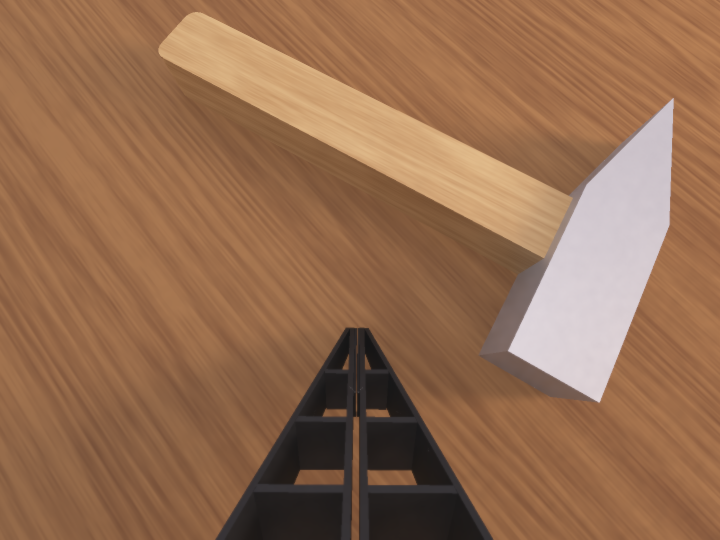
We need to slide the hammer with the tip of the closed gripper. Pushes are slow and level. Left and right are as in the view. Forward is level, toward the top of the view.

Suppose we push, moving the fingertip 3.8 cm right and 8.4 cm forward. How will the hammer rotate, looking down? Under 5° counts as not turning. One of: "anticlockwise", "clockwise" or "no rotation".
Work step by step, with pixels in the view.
The push goes from (357, 339) to (451, 130).
In the view, it goes mostly up.
The center of mass is at (559, 250). Projected to the push's height, it's at (548, 257).
The push's line passes left of the center of mass.
Pushing up, left of the center of mass, turns it clockwise.
Answer: clockwise

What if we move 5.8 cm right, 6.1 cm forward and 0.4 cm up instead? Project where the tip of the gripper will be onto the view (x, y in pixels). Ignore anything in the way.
(509, 176)

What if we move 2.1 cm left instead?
(295, 339)
